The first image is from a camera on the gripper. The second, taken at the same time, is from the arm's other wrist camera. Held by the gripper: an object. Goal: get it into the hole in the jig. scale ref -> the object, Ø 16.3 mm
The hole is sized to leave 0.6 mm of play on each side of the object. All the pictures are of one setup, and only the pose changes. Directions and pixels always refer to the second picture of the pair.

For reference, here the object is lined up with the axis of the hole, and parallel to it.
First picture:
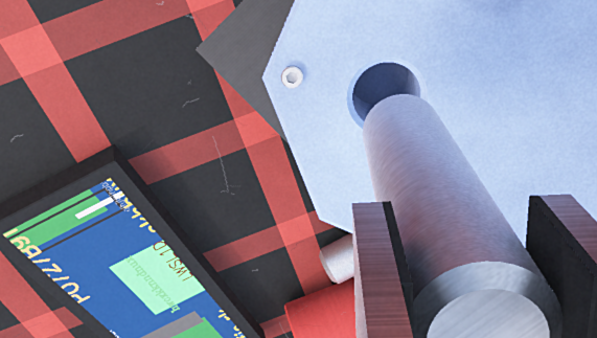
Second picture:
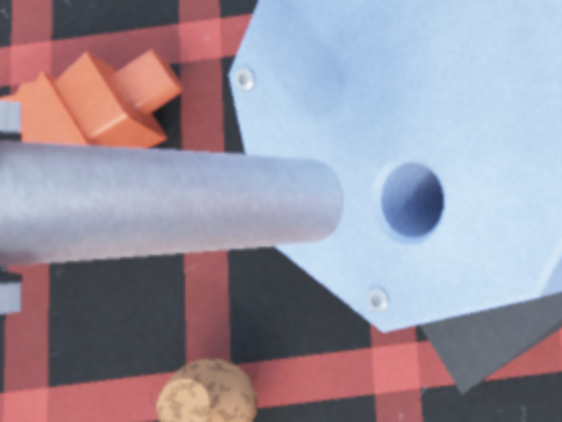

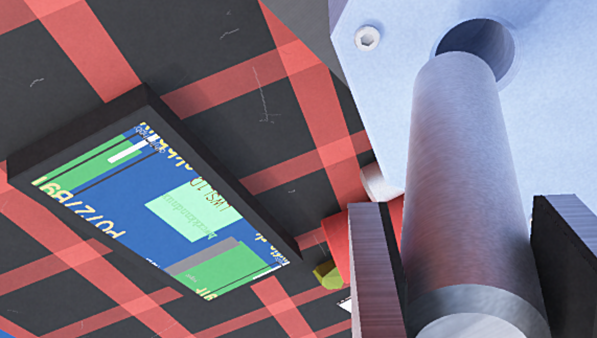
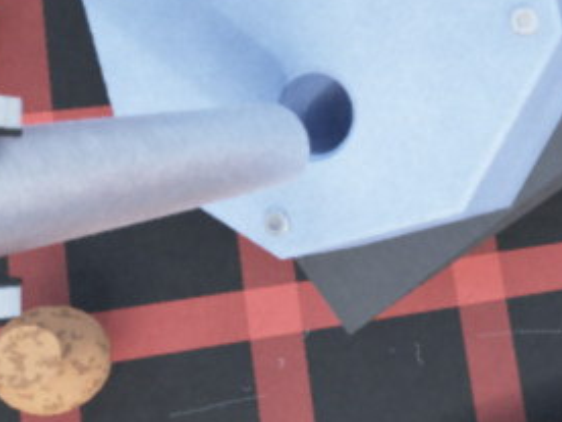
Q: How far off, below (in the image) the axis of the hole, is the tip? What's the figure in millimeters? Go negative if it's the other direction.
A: 7
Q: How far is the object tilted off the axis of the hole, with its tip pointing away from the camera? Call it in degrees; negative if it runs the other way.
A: -5
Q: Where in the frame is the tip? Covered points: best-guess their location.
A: (278, 143)
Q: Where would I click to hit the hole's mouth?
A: (311, 113)
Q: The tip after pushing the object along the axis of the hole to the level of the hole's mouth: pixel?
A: (309, 146)

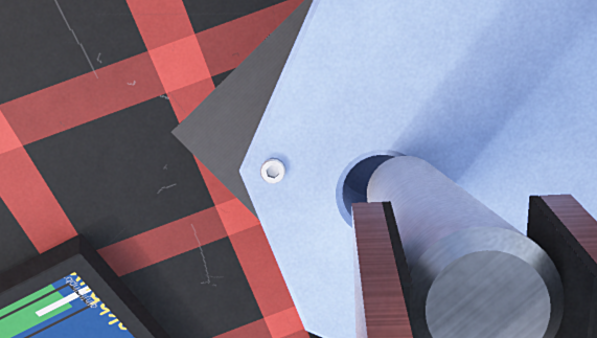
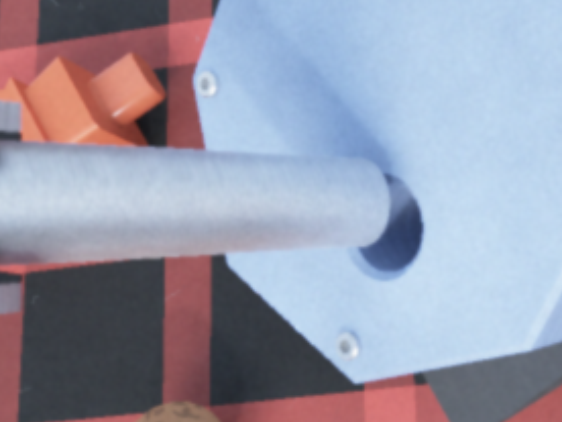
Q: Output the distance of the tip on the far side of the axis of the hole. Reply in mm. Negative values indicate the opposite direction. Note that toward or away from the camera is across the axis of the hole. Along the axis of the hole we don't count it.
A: 1
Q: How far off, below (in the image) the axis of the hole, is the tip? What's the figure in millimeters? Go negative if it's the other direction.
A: -5
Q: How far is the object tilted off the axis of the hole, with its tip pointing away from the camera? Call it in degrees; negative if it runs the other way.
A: -8
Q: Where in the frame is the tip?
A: (369, 202)
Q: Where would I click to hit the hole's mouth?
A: (381, 227)
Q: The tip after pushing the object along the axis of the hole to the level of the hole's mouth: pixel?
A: (378, 202)
